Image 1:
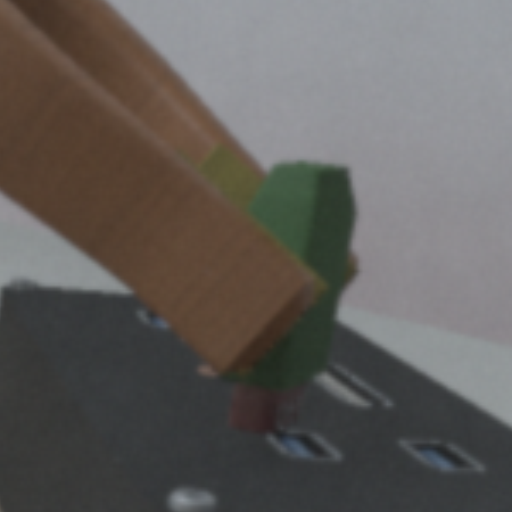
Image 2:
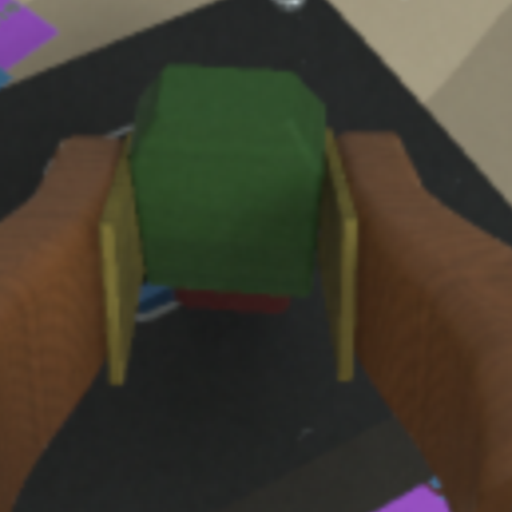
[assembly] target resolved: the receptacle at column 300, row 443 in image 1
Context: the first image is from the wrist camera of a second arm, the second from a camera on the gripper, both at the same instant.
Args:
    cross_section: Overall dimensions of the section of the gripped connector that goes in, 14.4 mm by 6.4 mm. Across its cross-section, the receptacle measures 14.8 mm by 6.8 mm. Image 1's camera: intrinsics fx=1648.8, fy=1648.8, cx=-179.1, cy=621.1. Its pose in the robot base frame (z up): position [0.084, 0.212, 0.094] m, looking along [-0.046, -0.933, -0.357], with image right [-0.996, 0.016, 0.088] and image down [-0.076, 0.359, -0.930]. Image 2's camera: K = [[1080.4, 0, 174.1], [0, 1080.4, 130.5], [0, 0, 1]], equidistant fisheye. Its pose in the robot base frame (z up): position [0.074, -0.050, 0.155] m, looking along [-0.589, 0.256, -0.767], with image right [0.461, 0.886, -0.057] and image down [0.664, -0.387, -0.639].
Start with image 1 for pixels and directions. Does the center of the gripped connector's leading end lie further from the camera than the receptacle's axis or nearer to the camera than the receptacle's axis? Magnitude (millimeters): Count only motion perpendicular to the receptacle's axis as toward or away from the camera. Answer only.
nearer, 6.6 mm

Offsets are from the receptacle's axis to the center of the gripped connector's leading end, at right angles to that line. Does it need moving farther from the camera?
Yes.
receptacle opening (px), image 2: [174, 275]

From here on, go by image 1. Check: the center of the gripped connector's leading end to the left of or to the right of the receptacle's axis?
left

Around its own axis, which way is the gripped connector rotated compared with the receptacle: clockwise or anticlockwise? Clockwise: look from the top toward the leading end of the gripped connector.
clockwise
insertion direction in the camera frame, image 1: [-0.09, 0.93, 0.36]
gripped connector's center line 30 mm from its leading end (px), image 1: [303, 210]
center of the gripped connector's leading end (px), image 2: [232, 288]
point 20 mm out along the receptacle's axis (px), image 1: [327, 308]
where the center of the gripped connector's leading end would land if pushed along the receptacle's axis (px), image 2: [233, 303]
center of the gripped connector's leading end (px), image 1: [263, 423]

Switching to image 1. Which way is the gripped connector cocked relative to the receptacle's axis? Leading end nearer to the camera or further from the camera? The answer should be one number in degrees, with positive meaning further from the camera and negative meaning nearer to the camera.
0

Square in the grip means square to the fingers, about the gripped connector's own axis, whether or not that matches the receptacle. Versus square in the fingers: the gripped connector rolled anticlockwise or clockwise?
clockwise

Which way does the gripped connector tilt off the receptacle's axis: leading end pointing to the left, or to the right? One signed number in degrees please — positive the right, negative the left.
0
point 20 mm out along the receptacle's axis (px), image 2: [164, 180]
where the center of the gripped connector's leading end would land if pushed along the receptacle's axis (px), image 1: [258, 447]
